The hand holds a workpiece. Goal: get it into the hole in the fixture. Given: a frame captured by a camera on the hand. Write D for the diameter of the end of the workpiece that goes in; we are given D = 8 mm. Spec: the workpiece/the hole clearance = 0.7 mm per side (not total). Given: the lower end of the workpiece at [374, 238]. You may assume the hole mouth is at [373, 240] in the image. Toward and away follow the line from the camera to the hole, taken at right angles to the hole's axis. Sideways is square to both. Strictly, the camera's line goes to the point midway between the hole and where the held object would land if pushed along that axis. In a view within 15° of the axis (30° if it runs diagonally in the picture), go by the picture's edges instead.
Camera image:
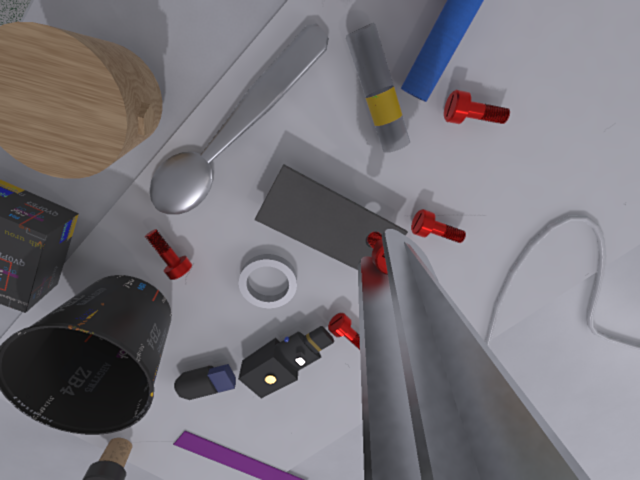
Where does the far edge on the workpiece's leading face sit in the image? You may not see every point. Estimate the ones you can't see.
[377, 244]

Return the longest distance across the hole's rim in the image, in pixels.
17 px

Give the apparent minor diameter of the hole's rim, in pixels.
15 px

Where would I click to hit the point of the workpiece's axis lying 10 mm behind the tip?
[380, 244]

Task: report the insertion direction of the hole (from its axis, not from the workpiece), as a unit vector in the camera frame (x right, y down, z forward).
[-0.03, -0.44, 0.90]

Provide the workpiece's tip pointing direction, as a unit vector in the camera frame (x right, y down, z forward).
[-0.13, -0.32, 0.94]

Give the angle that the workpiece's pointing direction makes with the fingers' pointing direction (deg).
15 deg

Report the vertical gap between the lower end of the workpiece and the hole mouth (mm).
13.1 mm

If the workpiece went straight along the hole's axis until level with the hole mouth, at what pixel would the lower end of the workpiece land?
[370, 227]

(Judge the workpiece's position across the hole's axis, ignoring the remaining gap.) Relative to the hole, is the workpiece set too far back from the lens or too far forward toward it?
Too far forward toward the lens, 7.9 mm.

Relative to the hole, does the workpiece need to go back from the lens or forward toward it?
Back from the lens, 7.9 mm.

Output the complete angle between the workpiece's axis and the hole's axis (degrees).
9 deg
